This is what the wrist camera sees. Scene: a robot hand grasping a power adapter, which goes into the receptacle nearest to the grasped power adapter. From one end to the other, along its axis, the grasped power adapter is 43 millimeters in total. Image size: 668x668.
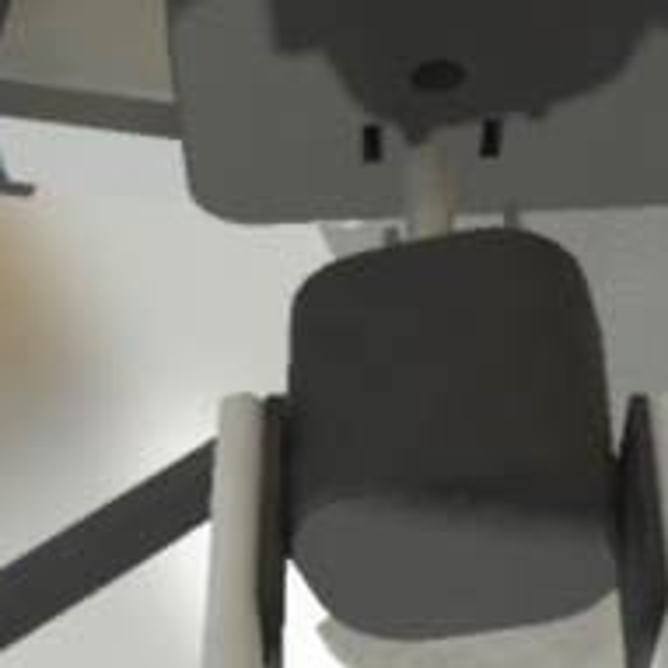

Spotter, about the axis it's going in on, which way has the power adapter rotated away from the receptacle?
Counterclockwise

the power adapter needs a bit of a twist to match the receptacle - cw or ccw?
cw

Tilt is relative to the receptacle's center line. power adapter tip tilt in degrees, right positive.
3

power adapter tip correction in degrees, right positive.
-3

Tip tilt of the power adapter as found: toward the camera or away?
As found, the tip is tilted 13° away from the camera.
